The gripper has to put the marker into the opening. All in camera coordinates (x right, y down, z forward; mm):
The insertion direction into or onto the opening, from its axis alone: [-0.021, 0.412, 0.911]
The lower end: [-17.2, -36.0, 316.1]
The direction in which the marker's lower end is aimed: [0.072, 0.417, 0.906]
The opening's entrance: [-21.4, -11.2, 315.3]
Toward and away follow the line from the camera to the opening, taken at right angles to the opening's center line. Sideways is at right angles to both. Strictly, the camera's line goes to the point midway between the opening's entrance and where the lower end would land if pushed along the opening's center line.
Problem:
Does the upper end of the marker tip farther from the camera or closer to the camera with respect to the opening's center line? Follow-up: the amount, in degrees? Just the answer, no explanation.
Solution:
Farther, 1°
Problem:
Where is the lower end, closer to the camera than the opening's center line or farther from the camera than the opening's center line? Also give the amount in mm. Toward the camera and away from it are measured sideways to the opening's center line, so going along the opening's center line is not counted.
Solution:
Farther, 22.6 mm
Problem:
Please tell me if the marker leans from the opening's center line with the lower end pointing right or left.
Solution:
Right
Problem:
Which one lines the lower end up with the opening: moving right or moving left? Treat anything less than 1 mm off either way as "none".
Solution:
Left
